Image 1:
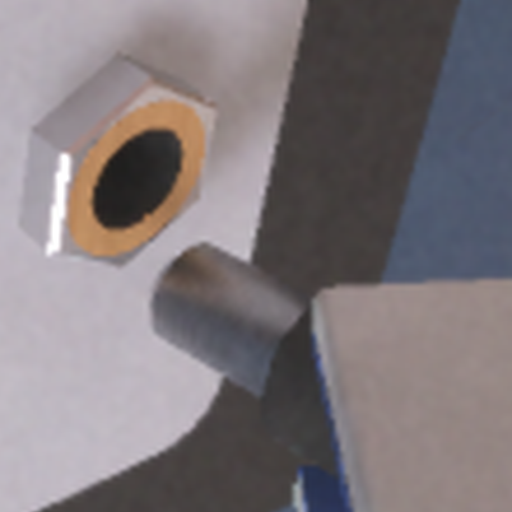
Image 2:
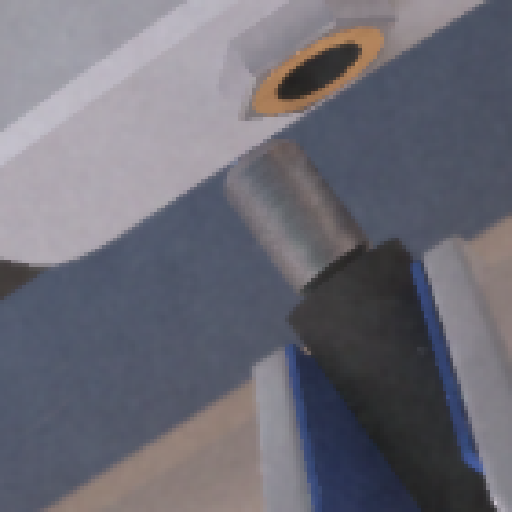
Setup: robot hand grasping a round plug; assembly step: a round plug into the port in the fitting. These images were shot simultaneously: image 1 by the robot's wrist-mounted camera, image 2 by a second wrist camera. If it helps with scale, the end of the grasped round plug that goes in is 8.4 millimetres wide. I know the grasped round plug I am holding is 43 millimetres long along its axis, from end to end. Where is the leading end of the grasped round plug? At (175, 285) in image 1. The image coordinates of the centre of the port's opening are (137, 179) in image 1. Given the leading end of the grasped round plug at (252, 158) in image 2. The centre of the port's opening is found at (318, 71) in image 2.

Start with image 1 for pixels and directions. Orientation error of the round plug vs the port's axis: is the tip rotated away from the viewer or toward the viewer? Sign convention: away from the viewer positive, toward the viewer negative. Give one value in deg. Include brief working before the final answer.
Tip at (175, 285)
10 mm back along its center line: (274, 340)
If it were straight, that would be at (262, 356)
The difference has a component of 0.6 px away from the viewer
At about 6.47 px/mm, that's 0.6 / 6.47 = 0.1 mm
Its tail end leans asin(0.1 / 10) = 1° that way, so its tip points toward the viewer
Answer: -1

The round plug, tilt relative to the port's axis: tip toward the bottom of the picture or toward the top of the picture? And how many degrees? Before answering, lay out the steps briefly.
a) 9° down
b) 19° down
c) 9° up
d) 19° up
Tip at (175, 285)
10 mm back along its center line: (274, 340)
If it were straight, that would be at (262, 356)
The difference has a component of 19.5 px toward the top of the picture
At about 13.29 px/mm, that's 19.5 / 13.29 = 1.5 mm
Its tail end leans asin(1.5 / 10) = 9° that way, so its tip points toward the bottom of the picture
Answer: a

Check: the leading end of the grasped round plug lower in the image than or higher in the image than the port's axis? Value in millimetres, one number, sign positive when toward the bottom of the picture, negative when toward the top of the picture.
4.6

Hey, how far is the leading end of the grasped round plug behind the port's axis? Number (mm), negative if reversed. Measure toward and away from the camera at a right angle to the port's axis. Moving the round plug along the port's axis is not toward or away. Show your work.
Image 1: tip at (175, 285), port at (137, 179)
Image 2: tip at (252, 158), port at (318, 71)
Let g be the gap along the axis, d the offset away from image 1's camera, and s the offset downward in image 1
s ≈ 4.6 mm
In image 1 it looks 7.3 mm out along the axis: 0.81 g + 0.59 d - 0.01 s = 7.3
In image 2 it looks -9.5 mm across the axis (right is positive): -0.61 d - 0.79 s = -9.5
Solving: g = 2.1 mm, d = 9.6 mm
Answer: 9.6
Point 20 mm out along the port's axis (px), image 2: (432, 262)
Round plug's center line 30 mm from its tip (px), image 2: (445, 422)
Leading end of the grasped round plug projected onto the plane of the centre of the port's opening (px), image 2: (241, 138)
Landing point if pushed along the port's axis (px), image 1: (157, 270)

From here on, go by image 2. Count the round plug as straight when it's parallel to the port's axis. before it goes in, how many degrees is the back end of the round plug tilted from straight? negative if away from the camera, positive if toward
-5°

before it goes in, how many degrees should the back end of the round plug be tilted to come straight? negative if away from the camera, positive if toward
+5°
